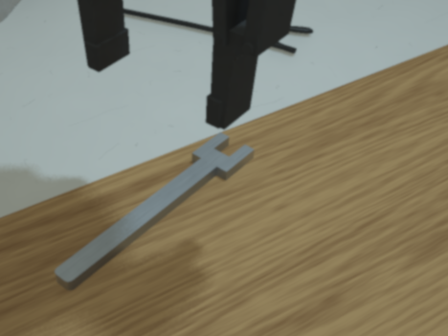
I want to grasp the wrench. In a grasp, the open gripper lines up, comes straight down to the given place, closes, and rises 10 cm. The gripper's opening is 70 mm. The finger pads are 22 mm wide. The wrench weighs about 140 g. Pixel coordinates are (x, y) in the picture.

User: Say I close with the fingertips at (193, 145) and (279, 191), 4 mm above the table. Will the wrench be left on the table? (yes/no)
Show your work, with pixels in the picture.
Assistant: Way in: clear.
The fingers overlap it by 4 mm from their tips.
Width at the pads: 30 mm
Once gripped, the pads press on it head-on.
Weight: about 140 g
Center of mass: (166, 199), 50 mm horizontally from the middle of where it's gripped
The pads can hold that.
Answer: no
